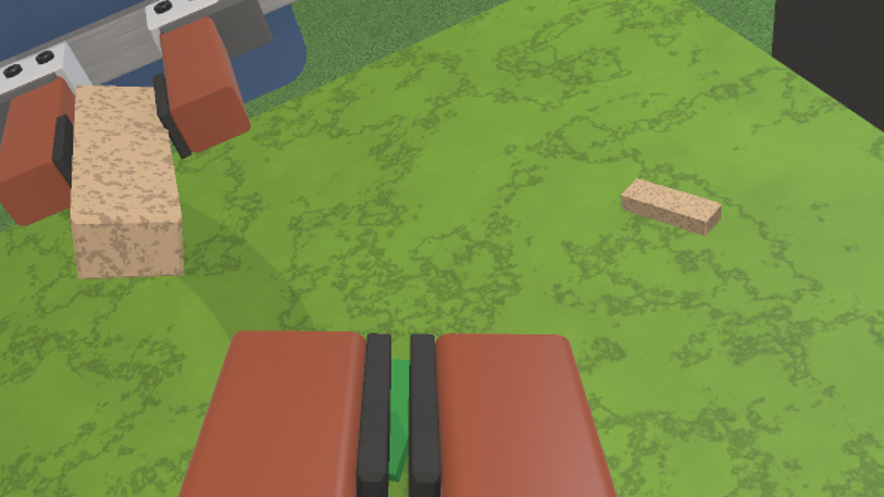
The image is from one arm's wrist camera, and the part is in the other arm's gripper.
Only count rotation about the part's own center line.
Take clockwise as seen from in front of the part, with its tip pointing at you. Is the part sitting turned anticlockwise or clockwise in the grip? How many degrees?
26° clockwise
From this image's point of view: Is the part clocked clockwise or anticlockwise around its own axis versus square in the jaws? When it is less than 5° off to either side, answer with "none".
Clockwise
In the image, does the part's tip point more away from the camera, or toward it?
Toward
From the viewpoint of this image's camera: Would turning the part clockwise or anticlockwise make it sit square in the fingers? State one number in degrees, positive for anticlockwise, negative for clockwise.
26
